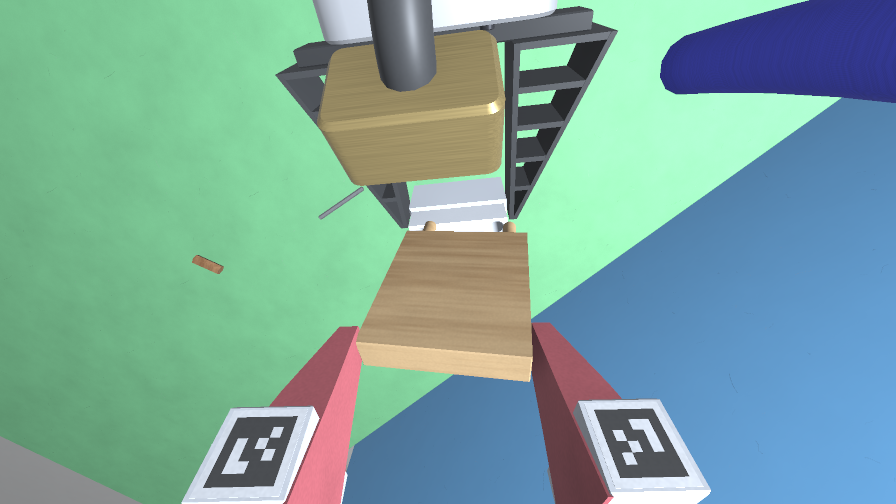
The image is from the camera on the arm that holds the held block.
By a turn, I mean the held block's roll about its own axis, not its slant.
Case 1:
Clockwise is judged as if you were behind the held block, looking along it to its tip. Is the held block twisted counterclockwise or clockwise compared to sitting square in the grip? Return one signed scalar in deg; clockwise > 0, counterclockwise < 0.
-5
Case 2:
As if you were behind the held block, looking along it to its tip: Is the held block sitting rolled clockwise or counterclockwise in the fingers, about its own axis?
Counterclockwise
